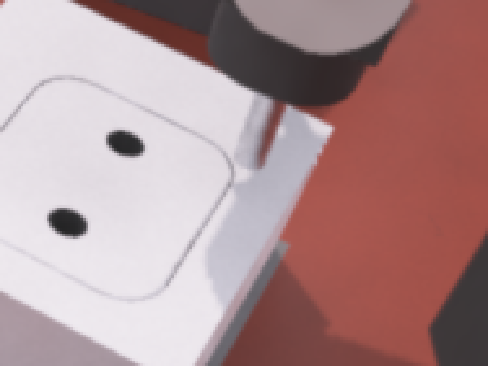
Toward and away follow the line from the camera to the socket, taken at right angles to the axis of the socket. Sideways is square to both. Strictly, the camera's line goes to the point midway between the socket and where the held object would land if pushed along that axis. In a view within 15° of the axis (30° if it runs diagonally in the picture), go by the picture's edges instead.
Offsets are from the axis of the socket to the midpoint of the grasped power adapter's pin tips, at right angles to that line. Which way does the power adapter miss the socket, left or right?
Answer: right
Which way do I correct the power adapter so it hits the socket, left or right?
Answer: left
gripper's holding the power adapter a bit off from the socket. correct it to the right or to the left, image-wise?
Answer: to the left
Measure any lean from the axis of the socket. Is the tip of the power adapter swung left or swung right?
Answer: It's swung right.
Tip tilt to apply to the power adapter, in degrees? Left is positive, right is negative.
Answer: +4°
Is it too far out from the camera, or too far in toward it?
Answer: Too far out from the camera, 21.1 mm.
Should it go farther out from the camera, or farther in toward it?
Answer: Farther in toward the camera, 21.1 mm.
